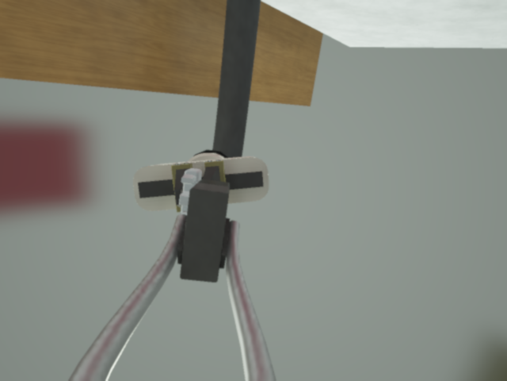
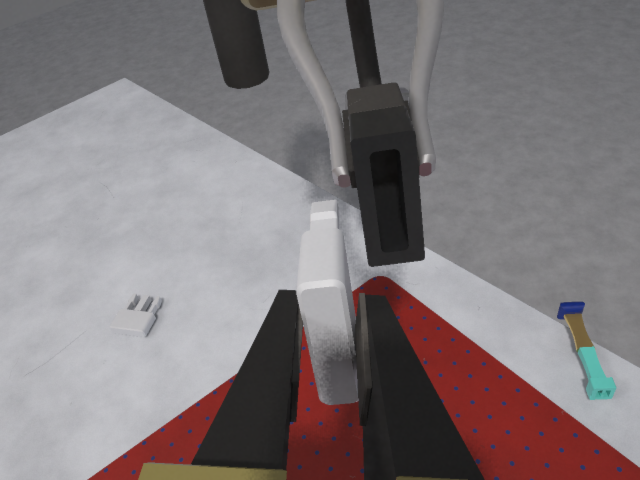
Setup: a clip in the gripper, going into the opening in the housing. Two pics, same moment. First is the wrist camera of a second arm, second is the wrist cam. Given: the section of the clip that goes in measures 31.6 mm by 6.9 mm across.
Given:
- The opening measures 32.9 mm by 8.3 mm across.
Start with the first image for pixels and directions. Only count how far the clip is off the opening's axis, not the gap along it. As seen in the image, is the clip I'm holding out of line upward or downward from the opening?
upward

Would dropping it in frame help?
Yes

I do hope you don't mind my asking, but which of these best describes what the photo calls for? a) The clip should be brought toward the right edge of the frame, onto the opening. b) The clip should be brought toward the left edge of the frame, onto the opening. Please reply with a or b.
a

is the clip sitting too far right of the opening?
no
